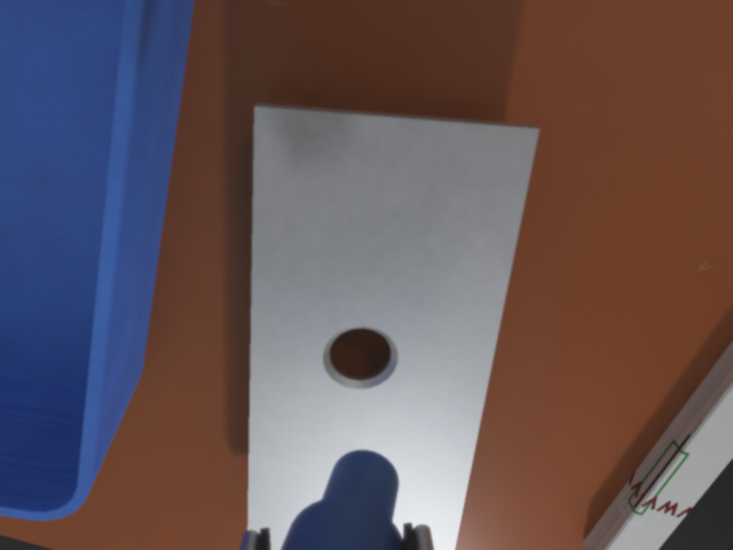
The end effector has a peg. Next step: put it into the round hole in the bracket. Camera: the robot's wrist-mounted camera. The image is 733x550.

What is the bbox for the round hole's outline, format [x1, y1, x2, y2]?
[329, 331, 391, 383]
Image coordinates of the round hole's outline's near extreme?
(359, 331)
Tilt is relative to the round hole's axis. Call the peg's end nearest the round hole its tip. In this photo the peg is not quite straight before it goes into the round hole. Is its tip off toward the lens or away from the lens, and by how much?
Away from the lens, 13°
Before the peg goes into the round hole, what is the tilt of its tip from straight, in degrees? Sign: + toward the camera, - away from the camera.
-13°
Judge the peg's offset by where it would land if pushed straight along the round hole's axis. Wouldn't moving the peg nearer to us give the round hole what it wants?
Yes
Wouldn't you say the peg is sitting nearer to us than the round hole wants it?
No
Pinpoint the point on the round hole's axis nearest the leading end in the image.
(364, 435)
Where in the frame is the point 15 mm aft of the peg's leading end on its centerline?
(354, 518)
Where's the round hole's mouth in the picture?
(360, 358)
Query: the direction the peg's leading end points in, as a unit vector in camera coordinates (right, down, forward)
[0.14, -0.24, 0.96]
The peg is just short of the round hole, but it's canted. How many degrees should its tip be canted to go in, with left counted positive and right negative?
+10°
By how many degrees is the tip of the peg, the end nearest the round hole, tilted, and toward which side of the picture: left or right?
10° to the right
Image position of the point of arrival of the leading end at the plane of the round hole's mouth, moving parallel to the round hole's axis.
(361, 396)
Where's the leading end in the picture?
(365, 477)
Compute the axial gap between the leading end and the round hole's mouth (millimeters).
28.5
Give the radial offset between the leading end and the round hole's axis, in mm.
11.3
